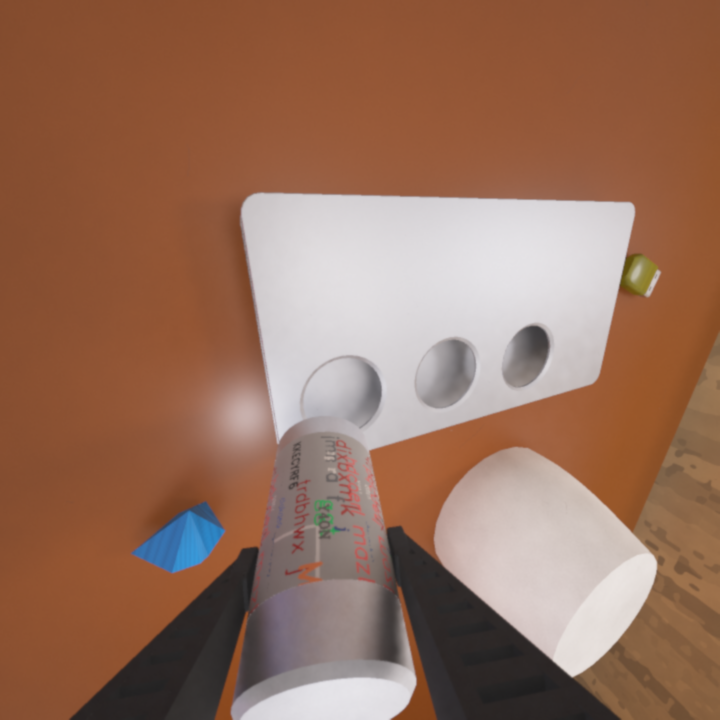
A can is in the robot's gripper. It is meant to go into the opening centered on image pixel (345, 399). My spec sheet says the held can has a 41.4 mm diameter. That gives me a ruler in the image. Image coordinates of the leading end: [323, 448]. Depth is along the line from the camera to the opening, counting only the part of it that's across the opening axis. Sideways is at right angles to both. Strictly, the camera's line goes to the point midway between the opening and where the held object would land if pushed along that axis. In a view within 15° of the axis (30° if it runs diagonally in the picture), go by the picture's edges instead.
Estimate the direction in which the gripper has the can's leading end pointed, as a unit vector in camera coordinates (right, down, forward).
[-0.12, -0.45, 0.88]

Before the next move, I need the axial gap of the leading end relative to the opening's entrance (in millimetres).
13.0

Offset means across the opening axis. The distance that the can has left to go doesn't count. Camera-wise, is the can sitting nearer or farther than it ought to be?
farther

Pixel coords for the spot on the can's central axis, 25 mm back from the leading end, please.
[323, 494]

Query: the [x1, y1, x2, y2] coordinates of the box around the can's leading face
[282, 416, 362, 477]

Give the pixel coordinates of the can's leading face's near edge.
[303, 421]

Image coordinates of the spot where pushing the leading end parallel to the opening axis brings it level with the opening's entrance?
[316, 434]

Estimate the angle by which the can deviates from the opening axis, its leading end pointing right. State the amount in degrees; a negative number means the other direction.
+17

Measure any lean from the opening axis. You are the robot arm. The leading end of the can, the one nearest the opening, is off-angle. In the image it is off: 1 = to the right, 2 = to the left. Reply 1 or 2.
1

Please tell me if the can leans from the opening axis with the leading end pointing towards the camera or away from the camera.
Towards

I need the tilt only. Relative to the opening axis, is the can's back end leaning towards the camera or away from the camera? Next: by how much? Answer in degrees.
2° away
